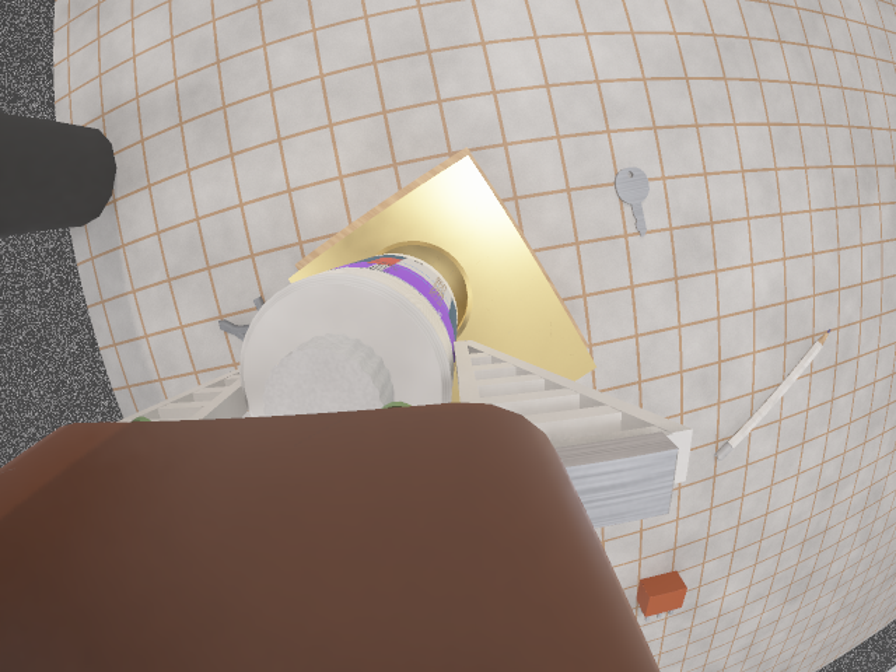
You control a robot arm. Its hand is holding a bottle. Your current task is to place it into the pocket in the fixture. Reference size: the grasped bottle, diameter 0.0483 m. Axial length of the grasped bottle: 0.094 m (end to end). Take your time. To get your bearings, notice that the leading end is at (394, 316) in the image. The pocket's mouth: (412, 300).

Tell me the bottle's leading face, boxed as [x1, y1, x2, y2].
[338, 258, 452, 372]
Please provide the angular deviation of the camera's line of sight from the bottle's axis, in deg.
14°
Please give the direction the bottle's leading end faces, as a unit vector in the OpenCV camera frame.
[0.04, -0.22, 0.97]
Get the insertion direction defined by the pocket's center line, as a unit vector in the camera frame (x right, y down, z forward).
[-0.02, -0.25, 0.97]
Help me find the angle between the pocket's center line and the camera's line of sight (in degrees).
11°
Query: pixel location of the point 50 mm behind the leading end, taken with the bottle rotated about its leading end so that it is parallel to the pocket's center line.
(378, 354)
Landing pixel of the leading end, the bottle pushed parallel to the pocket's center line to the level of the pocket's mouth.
(401, 299)
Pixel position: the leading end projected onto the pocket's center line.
(407, 318)
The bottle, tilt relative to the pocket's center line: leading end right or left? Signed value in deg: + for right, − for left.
3
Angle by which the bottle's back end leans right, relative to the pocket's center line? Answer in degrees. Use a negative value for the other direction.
-3
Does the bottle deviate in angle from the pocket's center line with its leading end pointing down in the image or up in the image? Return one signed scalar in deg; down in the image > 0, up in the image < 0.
1
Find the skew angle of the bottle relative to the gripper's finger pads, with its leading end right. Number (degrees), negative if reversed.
3
